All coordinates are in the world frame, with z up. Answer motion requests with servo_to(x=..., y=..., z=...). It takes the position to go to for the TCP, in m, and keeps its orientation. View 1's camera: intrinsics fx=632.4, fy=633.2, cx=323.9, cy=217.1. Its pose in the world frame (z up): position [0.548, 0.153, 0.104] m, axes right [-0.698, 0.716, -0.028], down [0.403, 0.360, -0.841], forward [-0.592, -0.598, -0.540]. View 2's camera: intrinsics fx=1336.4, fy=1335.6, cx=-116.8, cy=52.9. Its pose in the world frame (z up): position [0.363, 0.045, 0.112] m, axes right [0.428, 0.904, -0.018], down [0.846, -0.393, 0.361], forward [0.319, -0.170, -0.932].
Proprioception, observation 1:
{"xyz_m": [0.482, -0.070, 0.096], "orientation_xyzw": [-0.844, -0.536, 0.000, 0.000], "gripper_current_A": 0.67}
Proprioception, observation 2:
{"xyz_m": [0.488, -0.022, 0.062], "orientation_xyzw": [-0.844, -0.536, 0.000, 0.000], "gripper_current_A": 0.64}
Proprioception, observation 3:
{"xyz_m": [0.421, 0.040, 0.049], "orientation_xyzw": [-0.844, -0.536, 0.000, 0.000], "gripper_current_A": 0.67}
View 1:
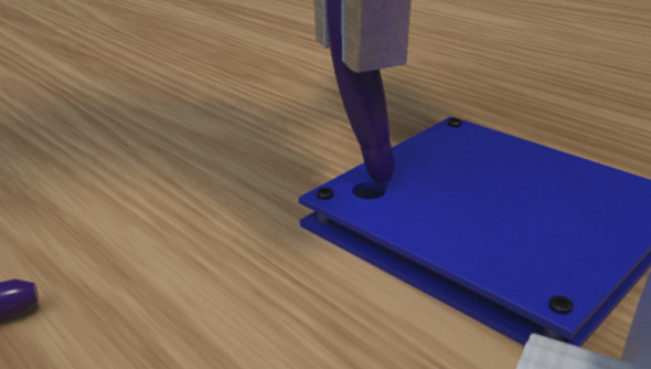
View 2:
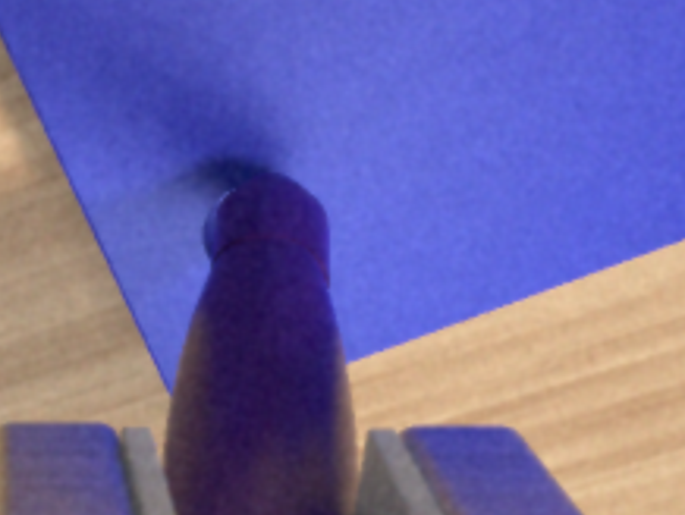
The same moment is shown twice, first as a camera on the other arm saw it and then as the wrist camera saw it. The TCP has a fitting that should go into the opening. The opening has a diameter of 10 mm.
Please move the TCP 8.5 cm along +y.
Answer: servo_to(x=0.421, y=0.125, z=0.049)
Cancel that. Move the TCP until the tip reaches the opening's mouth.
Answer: servo_to(x=0.425, y=0.038, z=0.047)
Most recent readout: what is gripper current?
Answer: 0.67 A
